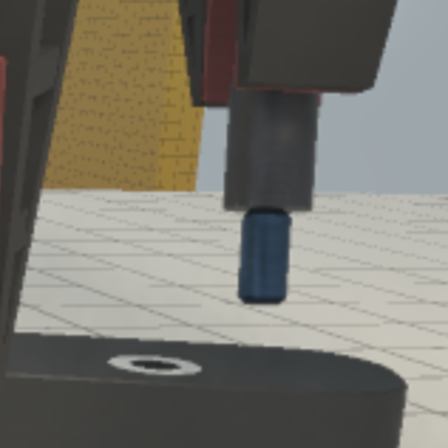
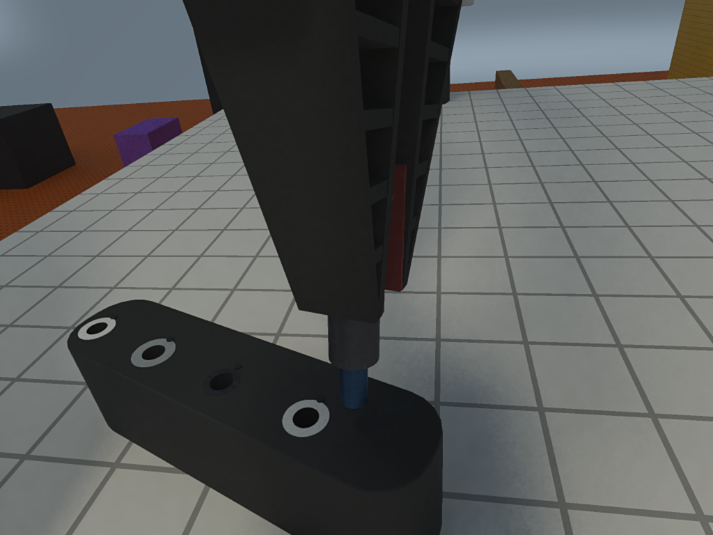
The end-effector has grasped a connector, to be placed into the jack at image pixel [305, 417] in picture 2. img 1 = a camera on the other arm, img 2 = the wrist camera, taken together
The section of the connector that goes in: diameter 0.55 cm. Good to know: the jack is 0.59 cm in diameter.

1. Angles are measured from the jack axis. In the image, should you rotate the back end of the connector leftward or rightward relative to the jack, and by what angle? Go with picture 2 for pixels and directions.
Leftward, 6.6°
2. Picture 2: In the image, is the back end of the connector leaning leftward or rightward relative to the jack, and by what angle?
Rightward, 6.6°
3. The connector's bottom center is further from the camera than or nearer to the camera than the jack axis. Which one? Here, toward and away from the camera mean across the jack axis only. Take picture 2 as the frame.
Nearer
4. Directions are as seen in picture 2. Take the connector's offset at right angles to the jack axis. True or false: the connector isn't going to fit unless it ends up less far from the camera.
False
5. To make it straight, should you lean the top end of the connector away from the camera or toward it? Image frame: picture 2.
toward
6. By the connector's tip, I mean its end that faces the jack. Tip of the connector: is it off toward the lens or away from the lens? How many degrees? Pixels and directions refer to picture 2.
Toward the lens, 9.6°
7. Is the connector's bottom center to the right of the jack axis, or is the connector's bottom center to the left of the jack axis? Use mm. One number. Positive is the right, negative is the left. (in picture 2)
10
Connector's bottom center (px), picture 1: [261, 304]
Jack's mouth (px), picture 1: [154, 365]
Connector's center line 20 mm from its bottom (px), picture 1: [272, 131]
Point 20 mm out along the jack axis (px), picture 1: [173, 192]
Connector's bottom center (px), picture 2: [354, 403]
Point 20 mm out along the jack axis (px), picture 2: [291, 346]
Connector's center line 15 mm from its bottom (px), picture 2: [353, 338]
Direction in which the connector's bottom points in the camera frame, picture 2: [0.00, 0.94, 0.34]
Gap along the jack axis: 7 mm
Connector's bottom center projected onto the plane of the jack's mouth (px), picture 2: [357, 428]
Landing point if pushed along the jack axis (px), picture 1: [253, 367]
